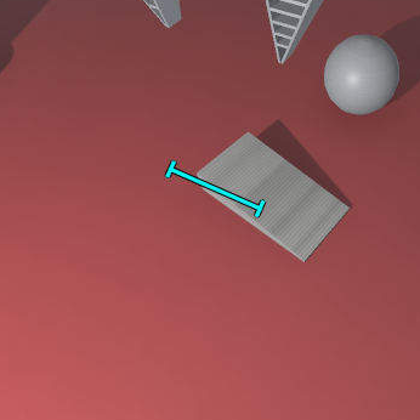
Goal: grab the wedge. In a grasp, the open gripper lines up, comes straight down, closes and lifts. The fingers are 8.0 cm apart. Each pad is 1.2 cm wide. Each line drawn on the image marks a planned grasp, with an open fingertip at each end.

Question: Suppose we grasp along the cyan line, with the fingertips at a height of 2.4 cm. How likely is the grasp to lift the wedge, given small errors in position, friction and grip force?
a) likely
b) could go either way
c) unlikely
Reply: c
